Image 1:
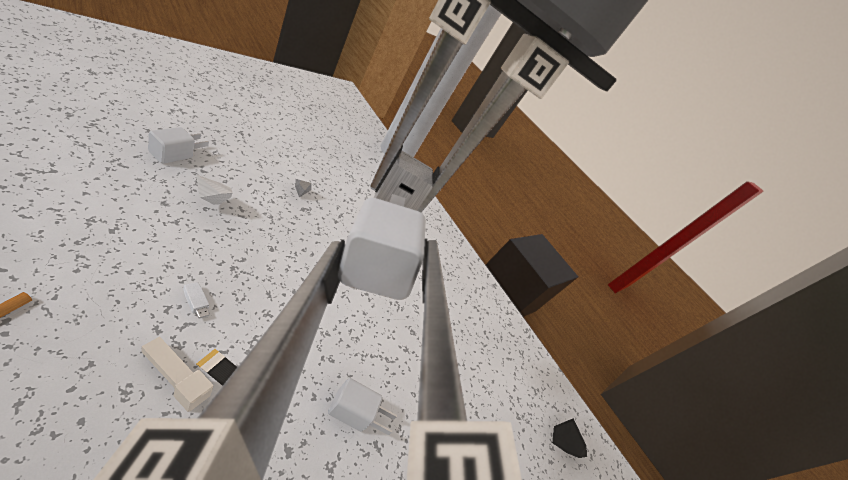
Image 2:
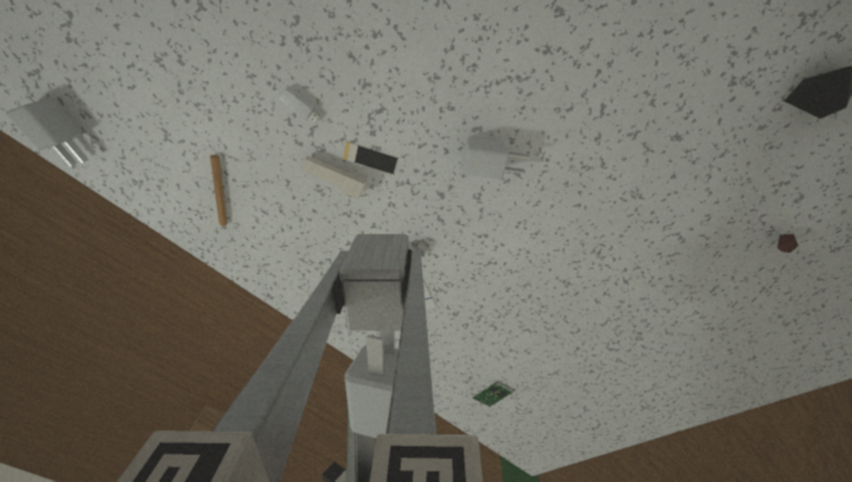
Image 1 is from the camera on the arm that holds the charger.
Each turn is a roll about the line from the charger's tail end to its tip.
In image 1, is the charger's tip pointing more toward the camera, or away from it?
Away

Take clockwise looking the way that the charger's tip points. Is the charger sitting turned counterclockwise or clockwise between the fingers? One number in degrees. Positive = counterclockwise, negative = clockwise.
-20
